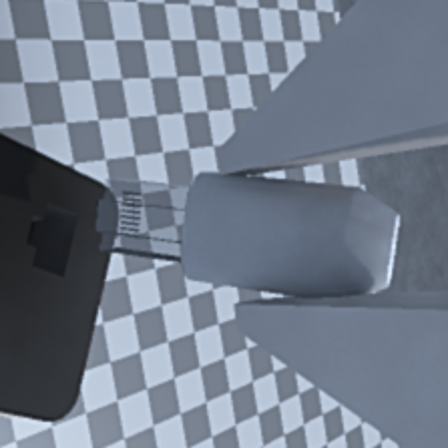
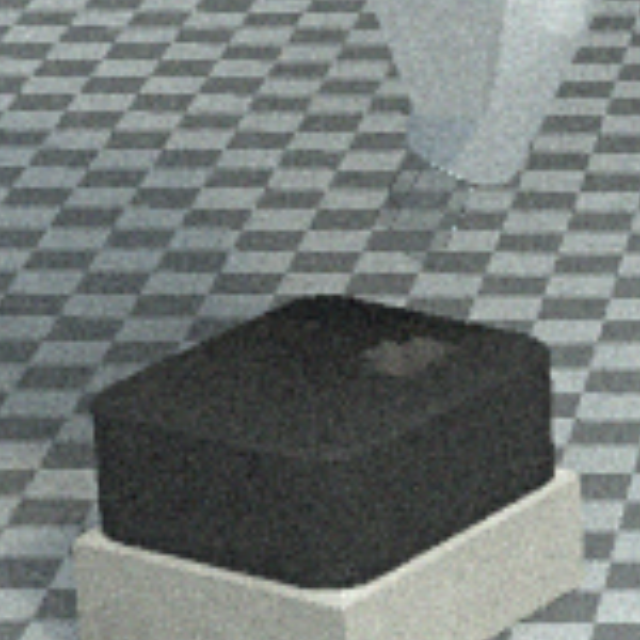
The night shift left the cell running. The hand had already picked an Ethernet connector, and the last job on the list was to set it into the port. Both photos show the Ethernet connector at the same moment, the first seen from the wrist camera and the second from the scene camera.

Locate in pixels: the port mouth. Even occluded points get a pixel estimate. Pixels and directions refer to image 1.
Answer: (56, 239)

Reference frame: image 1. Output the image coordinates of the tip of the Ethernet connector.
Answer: (110, 213)

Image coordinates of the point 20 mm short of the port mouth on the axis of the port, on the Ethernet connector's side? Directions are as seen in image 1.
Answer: (126, 230)

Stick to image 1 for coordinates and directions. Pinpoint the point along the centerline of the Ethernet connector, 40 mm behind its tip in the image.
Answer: (359, 246)

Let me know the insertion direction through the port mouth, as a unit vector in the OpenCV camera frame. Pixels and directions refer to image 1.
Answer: [-0.65, 0.04, 0.76]

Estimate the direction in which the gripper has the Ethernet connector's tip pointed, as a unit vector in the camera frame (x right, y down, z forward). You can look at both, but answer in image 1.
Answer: [-0.92, -0.14, 0.35]

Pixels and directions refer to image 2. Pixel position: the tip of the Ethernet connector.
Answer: (421, 231)

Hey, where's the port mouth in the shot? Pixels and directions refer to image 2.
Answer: (410, 356)

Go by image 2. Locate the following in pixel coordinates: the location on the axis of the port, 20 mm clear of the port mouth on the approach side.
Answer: (403, 198)

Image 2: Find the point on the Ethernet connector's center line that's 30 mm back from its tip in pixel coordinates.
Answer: (513, 42)

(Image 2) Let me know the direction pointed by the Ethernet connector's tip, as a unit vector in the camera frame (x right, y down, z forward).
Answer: [-0.44, 0.72, 0.53]

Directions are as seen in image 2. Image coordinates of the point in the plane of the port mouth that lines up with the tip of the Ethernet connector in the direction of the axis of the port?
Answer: (426, 348)

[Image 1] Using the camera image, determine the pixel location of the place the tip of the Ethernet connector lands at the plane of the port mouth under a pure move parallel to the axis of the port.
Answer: (59, 222)

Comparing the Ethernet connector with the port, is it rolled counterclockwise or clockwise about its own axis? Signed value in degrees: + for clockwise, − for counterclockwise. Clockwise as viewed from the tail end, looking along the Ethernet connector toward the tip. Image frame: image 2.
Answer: -23

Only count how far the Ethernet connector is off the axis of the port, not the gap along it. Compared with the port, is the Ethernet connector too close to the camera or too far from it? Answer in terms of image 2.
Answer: Too far

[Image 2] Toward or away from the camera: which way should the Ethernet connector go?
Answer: Toward the camera

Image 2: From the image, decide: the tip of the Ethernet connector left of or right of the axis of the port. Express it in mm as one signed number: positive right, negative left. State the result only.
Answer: 1.9

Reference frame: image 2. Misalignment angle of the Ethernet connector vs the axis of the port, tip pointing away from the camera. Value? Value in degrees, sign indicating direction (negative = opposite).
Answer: 21

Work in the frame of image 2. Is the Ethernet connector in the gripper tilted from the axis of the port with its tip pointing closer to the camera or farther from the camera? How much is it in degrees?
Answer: Farther, 21 deg

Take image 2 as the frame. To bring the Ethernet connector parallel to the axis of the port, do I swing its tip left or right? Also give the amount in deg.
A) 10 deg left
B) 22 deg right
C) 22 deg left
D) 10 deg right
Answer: B

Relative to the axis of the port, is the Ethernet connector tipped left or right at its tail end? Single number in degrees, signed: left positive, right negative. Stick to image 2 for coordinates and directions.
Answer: -22

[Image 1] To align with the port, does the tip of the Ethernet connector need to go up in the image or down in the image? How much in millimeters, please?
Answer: Down, 3.1 mm

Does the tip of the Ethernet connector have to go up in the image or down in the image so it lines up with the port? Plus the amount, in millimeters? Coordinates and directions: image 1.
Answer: Down, 3.1 mm
